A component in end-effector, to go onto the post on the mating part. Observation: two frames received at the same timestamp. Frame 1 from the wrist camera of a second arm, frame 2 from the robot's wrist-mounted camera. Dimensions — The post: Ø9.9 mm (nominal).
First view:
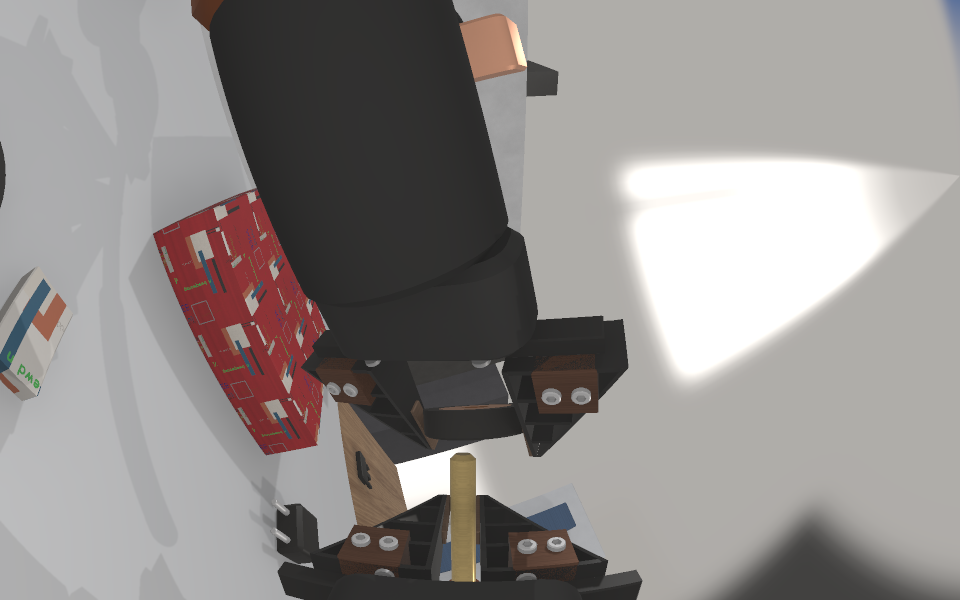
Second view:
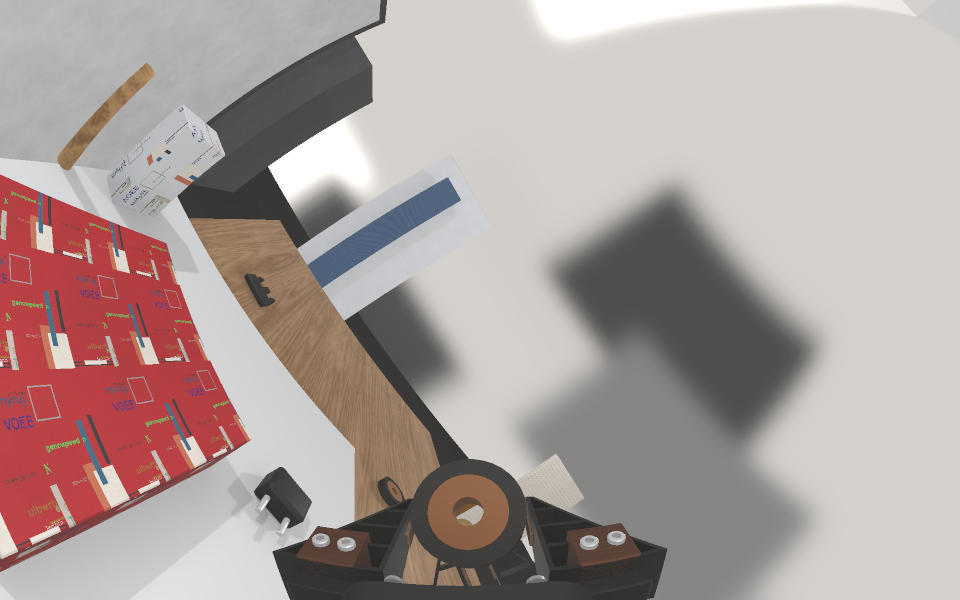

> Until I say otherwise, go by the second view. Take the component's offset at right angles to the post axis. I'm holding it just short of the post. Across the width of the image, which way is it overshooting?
To the right.
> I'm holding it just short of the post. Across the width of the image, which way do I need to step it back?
To the left.
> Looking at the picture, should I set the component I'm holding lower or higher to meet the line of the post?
lower
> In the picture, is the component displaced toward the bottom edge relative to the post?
No
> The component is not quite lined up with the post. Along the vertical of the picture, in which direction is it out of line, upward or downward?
Upward
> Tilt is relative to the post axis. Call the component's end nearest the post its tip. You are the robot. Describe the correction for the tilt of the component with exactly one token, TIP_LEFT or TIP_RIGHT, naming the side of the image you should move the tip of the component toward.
TIP_LEFT
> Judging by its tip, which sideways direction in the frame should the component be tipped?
Left
